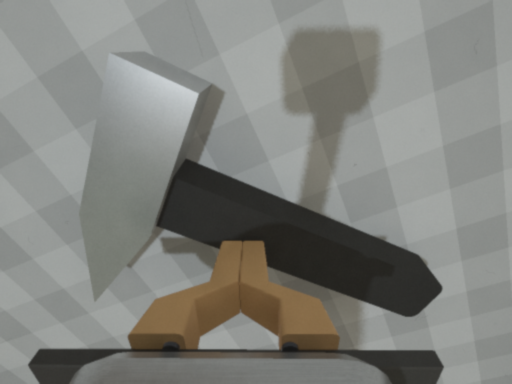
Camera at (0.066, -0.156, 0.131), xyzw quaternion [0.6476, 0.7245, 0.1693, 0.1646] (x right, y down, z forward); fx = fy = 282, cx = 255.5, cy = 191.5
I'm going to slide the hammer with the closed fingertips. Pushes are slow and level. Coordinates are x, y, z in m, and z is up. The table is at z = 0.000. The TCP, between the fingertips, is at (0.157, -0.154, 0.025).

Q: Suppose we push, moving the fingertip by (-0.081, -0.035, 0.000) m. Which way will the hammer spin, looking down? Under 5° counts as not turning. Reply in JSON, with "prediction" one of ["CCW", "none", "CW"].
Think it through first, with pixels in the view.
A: The push goes from (243, 256) to (162, 64).
In the view, it goes mostly up.
The center of mass is at (153, 180). Projected to the push's height, it's at (145, 190).
The push's line passes right of the center of mass.
Pushing up, right of the center of mass, turns it counterclockwise.
Answer: {"prediction": "CCW"}
